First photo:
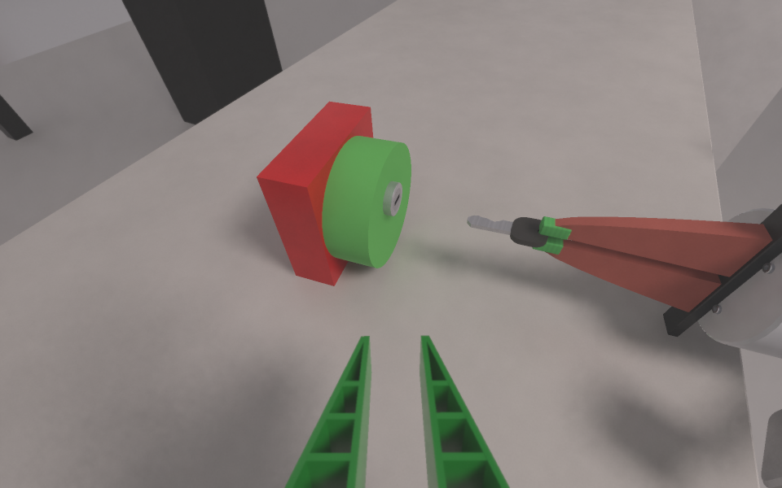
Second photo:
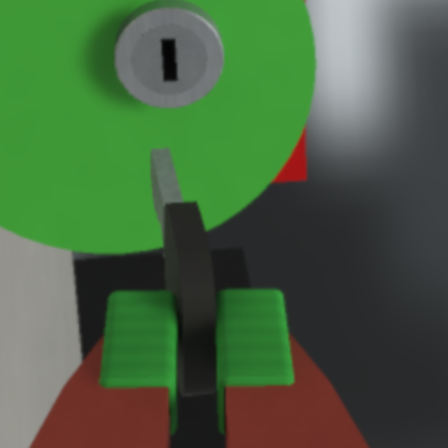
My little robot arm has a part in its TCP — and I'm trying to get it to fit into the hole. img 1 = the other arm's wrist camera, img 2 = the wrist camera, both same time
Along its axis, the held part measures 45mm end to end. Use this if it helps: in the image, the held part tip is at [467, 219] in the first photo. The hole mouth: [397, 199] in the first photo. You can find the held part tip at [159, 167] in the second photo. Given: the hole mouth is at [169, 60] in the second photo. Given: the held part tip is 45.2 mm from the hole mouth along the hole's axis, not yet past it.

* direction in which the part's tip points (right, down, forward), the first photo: [-0.91, -0.21, 0.35]
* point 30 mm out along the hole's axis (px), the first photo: [443, 209]

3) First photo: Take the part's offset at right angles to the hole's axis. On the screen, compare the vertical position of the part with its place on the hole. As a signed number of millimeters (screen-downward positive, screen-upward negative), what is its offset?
+3.4 mm

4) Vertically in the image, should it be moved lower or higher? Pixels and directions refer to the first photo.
Higher

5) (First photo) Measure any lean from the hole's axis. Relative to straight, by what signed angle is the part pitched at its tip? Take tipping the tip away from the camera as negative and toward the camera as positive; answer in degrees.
-6°

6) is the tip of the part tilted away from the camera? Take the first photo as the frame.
yes
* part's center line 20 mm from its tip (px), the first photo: [501, 226]
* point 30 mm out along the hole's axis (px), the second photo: [174, 131]
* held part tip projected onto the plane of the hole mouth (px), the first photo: [396, 205]
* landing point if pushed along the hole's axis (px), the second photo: [154, 51]
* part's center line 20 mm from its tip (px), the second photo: [173, 231]
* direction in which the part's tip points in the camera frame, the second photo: [-0.13, -0.31, 0.94]
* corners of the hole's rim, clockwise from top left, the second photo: [160, 38], [175, 38], [178, 80], [163, 81]

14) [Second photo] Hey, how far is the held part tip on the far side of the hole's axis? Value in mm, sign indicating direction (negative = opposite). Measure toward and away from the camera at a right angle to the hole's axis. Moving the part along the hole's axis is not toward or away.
-2.0

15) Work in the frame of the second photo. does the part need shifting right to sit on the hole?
yes
